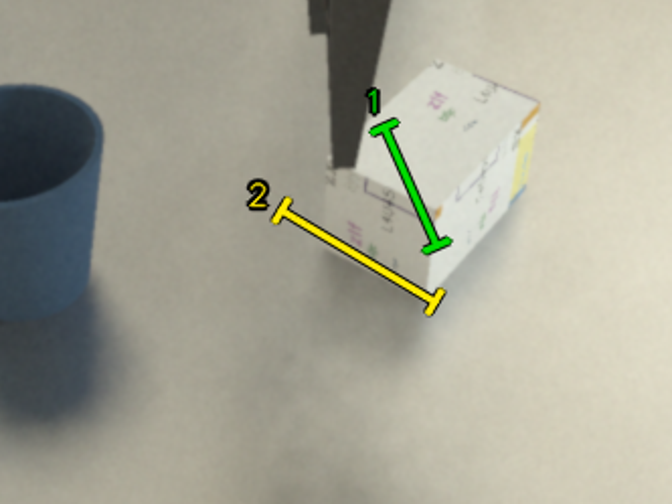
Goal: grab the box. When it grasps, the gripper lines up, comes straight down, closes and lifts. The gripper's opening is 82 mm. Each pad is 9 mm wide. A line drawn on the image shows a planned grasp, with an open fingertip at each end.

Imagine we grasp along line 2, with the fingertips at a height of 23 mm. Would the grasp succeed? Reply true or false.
false
